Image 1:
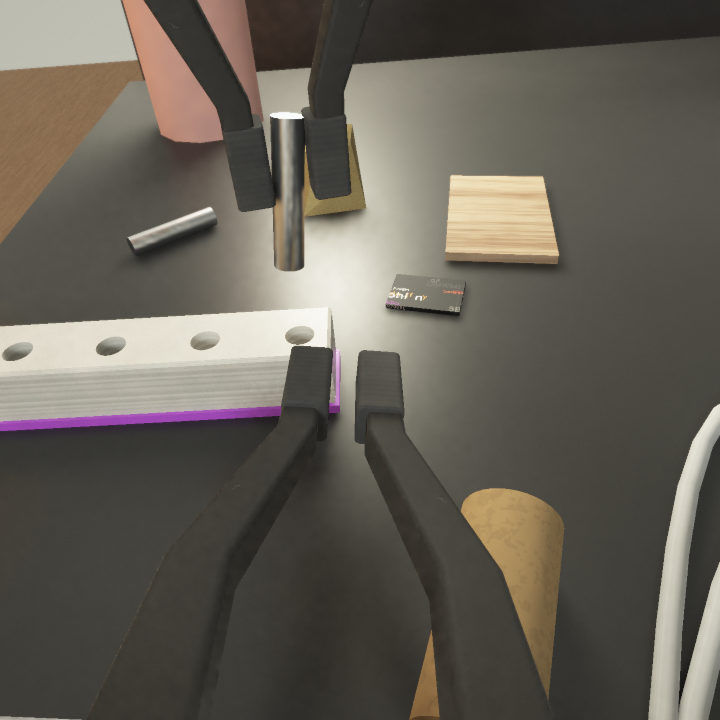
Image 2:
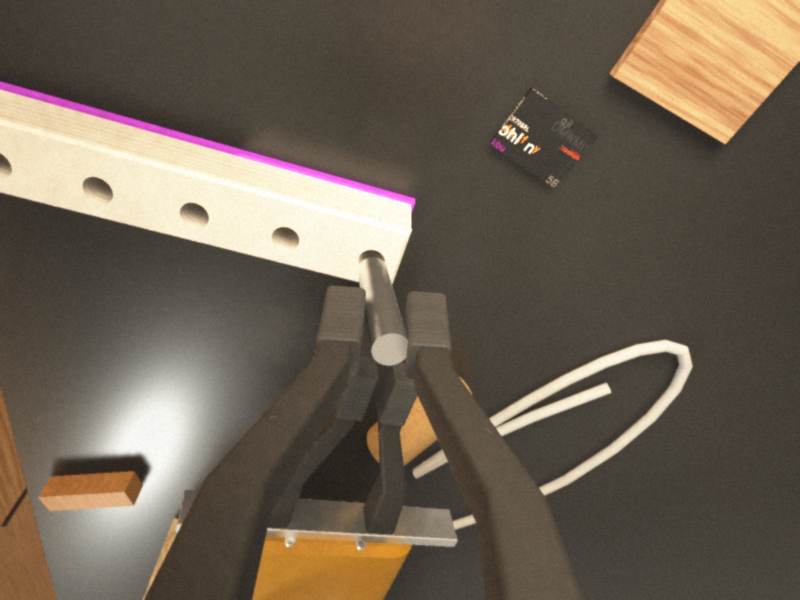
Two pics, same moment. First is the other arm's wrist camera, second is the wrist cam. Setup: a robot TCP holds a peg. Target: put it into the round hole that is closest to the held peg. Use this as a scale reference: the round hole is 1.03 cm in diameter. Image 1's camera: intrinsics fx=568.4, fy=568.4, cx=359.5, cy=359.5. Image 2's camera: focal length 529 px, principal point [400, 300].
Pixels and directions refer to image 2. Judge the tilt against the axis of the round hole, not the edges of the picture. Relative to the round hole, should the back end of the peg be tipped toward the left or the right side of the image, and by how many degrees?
Toward the left side, 8.1 degrees

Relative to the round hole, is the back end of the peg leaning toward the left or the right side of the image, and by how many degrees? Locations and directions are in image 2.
Toward the right side, 8.1 degrees

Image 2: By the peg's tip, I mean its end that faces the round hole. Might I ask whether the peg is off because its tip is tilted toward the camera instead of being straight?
No

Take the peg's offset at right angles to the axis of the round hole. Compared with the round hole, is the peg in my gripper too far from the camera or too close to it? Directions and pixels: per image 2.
It's too close to the camera.

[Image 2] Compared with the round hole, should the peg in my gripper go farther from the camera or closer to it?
It should go farther from the camera.

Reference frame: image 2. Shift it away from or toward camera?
Away

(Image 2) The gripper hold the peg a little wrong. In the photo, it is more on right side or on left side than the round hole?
Right side

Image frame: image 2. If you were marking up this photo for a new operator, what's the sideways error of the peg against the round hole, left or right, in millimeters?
Right, 0.6 mm
